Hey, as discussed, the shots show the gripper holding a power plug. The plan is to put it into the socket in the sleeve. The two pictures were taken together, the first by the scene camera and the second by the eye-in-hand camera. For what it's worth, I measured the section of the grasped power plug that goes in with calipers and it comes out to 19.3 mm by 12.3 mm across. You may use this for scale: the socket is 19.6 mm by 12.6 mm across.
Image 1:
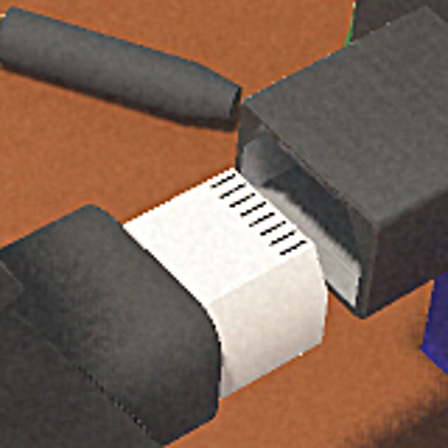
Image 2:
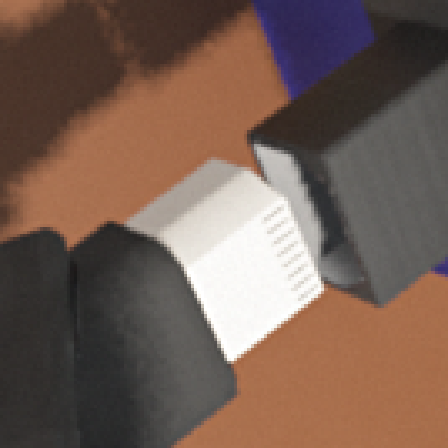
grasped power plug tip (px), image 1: [270, 246]
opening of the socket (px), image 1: [300, 211]
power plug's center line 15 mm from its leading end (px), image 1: [157, 307]
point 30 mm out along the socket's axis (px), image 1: [70, 337]
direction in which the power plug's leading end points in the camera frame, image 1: [0.78, -0.44, 0.45]
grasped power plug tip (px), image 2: [272, 231]
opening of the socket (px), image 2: [312, 220]
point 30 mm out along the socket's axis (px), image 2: [117, 365]
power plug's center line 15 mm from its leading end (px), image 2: [178, 303]
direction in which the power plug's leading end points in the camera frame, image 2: [0.79, -0.57, 0.24]
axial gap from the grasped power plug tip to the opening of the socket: 3.8 mm
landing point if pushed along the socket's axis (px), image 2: [295, 214]
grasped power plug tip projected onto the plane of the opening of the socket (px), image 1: [298, 231]
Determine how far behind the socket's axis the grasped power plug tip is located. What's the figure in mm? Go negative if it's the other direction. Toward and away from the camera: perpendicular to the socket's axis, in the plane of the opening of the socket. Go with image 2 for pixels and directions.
2.6
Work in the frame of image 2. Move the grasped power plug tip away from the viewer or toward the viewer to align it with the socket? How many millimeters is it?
2.6 mm toward
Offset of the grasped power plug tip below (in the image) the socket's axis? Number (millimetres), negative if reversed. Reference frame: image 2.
-1.8
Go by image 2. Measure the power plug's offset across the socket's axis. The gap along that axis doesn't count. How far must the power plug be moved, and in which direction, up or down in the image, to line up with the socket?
1.8 mm down
